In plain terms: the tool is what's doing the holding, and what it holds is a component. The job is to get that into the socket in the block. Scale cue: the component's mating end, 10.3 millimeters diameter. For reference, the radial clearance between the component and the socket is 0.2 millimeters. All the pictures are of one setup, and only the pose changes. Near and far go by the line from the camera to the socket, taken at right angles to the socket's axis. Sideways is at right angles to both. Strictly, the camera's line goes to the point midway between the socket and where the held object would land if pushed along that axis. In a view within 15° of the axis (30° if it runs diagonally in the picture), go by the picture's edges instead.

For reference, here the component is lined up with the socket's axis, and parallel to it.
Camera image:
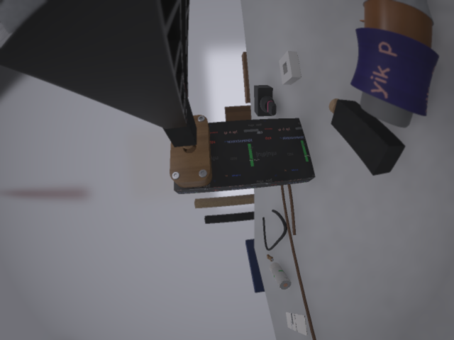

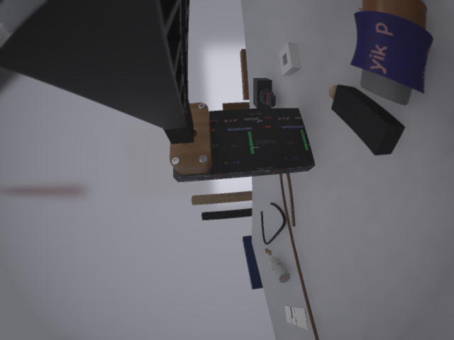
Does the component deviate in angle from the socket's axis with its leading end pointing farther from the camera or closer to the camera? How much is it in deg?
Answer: Farther, 4 degrees

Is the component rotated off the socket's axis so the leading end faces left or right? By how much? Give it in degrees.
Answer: Left, 2 degrees

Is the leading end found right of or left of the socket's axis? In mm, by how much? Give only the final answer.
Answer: Left, 6 mm
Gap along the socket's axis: 1 mm

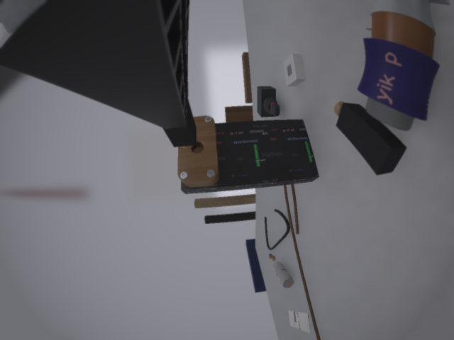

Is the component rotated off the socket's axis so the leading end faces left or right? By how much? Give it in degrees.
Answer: 0 degrees

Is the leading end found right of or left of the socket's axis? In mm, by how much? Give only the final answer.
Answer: Left, 6 mm
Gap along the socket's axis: 9 mm

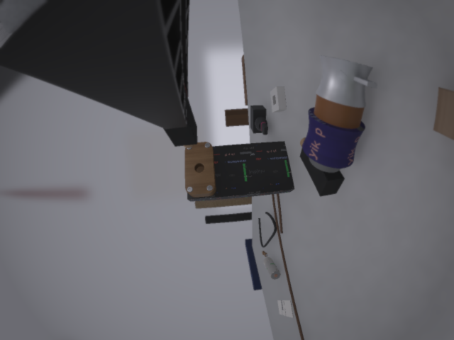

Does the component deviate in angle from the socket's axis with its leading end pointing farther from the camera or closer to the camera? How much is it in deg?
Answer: Farther, 1 degree

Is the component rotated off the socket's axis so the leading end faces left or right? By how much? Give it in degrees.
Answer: Right, 1 degree

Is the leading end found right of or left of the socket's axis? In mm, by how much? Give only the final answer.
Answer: Right, 1 mm

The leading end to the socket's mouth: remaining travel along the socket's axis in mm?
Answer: Can't tell exactly from this far: about 51 to 72 mm. A closer look would help.

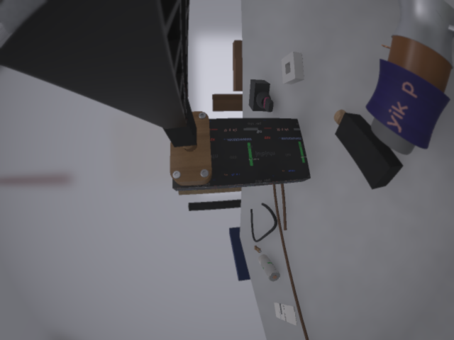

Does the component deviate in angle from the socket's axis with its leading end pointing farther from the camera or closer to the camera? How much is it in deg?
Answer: Closer, 6 degrees

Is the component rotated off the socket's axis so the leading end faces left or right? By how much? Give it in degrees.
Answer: Right, 4 degrees

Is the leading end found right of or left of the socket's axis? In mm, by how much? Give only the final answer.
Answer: Left, 1 mm
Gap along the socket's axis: 2 mm

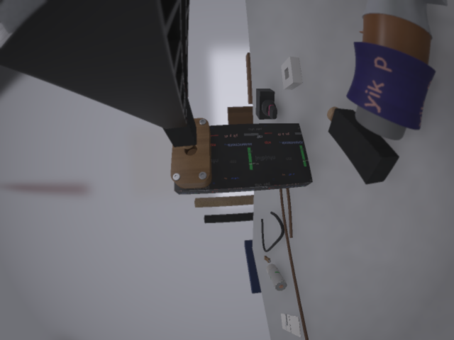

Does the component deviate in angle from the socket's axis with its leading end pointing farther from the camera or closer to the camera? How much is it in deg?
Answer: 0 degrees

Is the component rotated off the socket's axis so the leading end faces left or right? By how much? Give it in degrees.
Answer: 0 degrees

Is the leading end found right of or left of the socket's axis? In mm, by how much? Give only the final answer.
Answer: 0 mm
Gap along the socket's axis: 11 mm

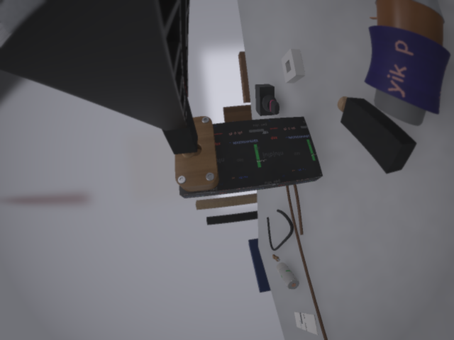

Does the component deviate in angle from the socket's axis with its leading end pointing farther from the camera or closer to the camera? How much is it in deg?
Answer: Closer, 10 degrees

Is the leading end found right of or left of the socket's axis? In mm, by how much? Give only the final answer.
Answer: Left, 5 mm
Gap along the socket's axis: 4 mm
